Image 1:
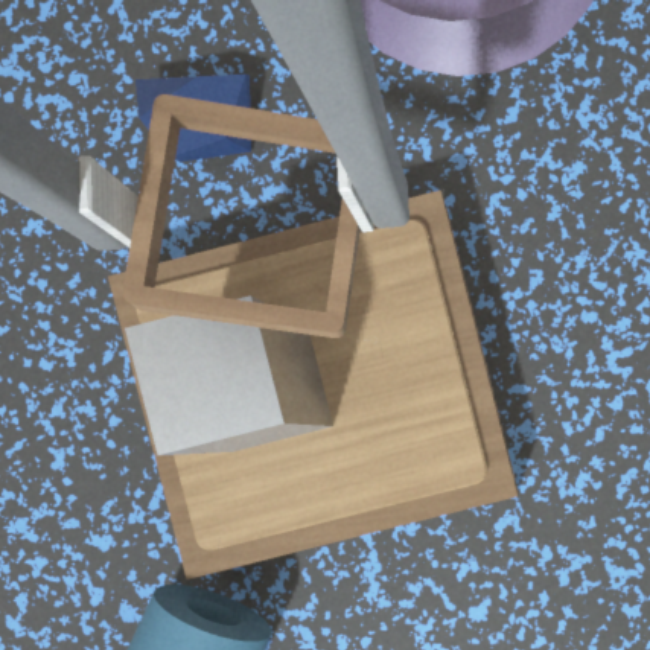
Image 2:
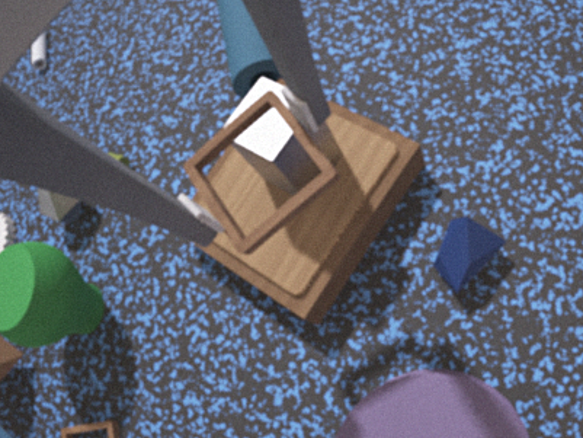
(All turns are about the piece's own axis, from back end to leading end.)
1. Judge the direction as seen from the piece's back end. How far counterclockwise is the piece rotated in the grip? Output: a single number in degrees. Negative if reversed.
-11
